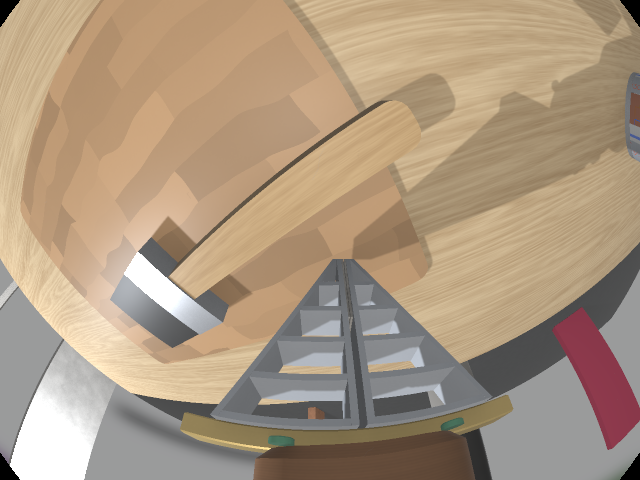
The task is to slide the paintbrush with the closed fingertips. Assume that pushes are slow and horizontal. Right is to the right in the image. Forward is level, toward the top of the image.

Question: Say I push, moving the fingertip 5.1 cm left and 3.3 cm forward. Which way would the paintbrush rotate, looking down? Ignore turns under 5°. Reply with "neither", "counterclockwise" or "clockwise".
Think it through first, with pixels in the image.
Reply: The push goes from [342, 269] to [213, 201].
In the image, it goes mostly left.
The center of mass is at [187, 279].
The push's line passes above the center of mass.
Pushing left, above the center of mass, turns it counterclockwise.
Answer: counterclockwise
